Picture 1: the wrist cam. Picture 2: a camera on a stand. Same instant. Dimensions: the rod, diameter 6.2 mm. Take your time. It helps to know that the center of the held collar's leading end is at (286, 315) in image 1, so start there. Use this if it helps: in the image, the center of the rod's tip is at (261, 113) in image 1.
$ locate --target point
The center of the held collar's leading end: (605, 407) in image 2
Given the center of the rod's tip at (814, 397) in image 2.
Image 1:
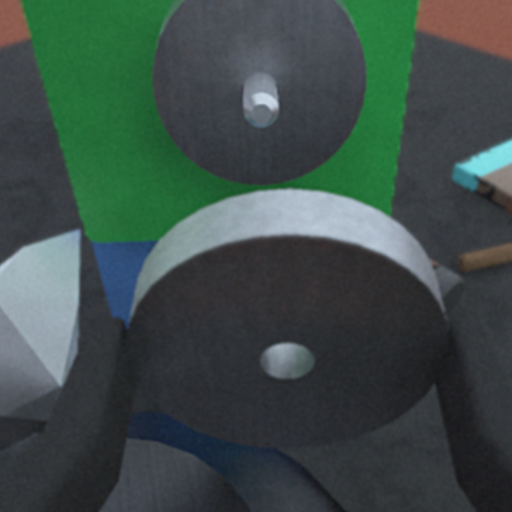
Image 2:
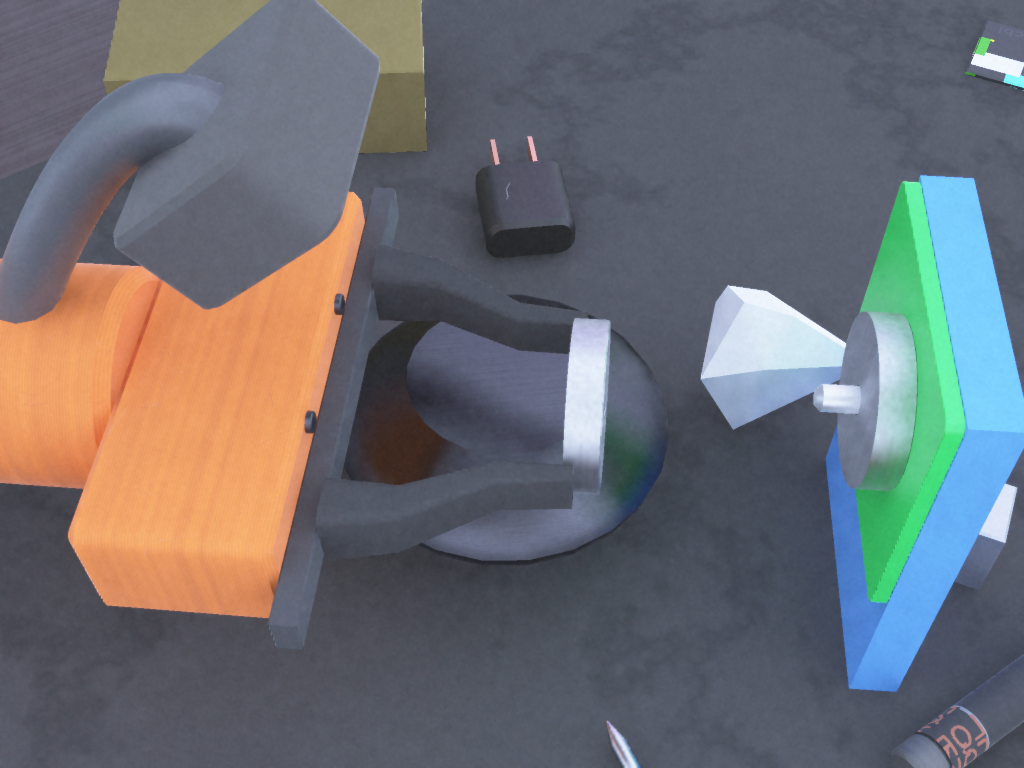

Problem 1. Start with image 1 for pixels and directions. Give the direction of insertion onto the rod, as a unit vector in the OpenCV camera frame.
[-0.04, -0.73, 0.68]
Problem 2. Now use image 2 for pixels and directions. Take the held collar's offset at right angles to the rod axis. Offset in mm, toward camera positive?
-3.2 mm
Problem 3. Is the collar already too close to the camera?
No
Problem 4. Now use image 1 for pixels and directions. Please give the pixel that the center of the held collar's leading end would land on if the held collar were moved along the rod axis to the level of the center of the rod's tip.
(273, 144)
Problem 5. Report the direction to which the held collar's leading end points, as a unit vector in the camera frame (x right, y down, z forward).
[0.00, -0.76, 0.64]
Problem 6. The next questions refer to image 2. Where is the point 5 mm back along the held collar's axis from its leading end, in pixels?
(583, 406)
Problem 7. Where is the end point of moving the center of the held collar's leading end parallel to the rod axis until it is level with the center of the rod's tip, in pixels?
(810, 420)
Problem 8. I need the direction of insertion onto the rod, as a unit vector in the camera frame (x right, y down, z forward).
[1.00, 0.06, -0.03]
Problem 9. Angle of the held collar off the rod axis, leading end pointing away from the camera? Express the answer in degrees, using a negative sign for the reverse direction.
-3
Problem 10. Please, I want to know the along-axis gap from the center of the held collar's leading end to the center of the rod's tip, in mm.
46.0
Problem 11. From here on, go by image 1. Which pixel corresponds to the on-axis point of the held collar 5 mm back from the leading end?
(286, 344)
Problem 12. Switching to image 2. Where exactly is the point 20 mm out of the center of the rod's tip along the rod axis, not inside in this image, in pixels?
(724, 391)
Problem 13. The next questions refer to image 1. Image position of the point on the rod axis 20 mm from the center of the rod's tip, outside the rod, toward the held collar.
(264, 174)
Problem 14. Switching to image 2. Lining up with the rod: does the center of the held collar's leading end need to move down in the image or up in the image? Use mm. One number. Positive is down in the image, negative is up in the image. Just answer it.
-5.1
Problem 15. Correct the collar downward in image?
No
